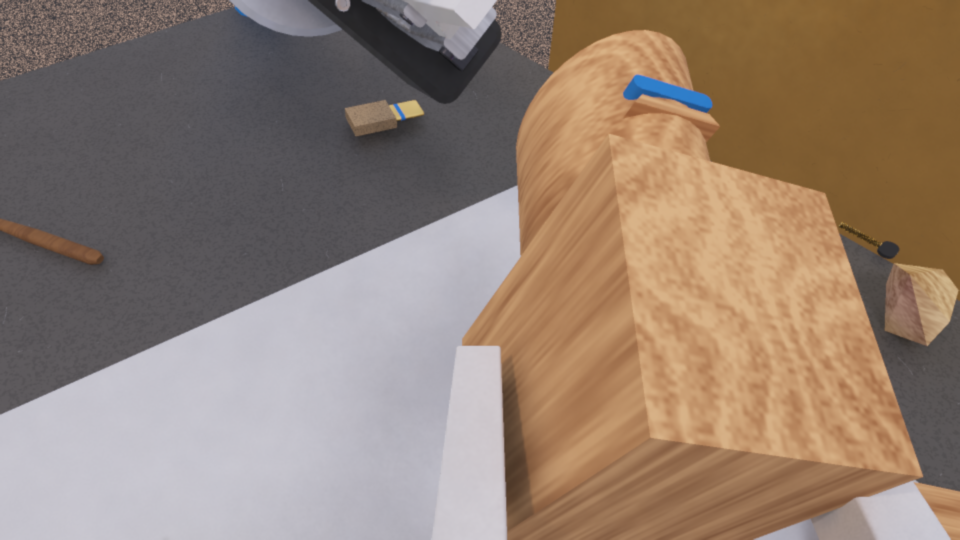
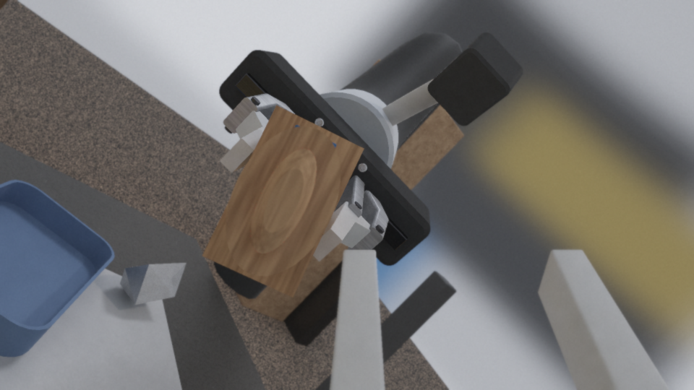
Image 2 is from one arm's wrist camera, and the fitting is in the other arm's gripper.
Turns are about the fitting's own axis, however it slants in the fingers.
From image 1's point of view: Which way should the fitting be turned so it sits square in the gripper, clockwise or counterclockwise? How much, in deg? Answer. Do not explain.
Counterclockwise, 20°

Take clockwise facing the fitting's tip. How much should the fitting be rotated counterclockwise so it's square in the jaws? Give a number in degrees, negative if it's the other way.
-20
